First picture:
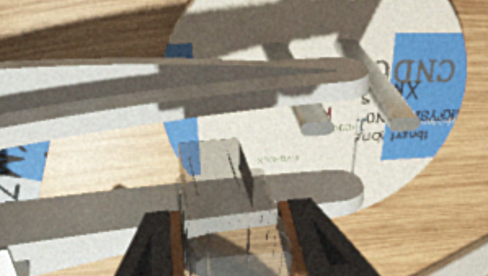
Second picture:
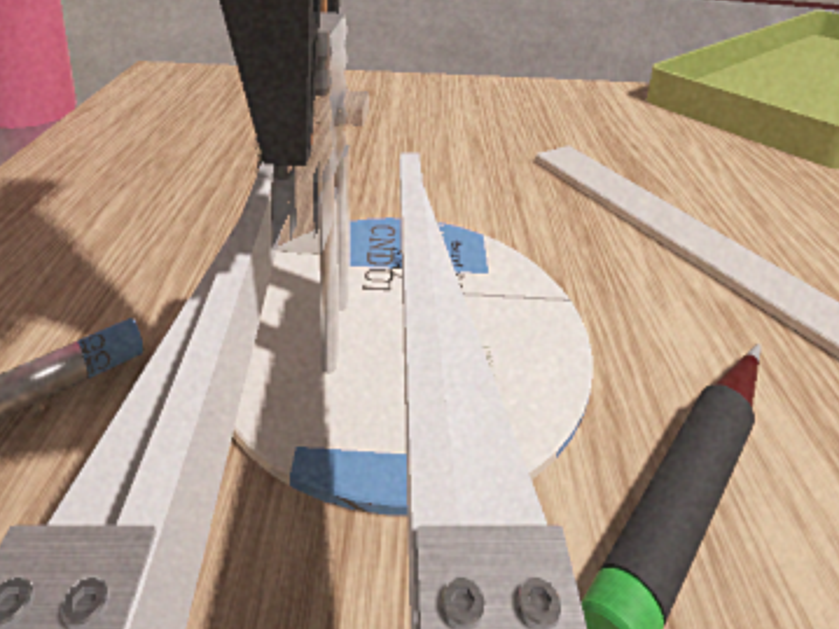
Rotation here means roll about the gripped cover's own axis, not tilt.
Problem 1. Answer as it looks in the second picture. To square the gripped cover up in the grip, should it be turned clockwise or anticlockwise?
anticlockwise
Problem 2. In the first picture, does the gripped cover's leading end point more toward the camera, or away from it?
away
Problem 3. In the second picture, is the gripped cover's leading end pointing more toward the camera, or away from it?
away
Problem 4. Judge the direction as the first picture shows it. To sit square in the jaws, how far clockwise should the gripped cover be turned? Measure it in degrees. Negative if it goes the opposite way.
-3
